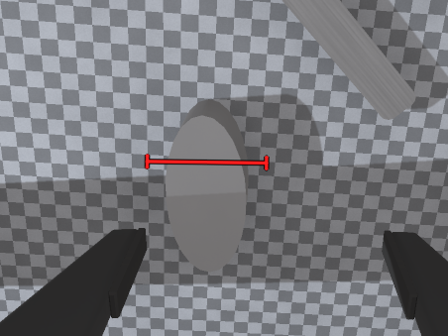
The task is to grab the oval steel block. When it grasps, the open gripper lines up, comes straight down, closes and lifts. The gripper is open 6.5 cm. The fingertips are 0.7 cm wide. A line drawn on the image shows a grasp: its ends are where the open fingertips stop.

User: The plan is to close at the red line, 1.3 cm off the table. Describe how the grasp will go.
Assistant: It's held firmly, and lifts cleanly.
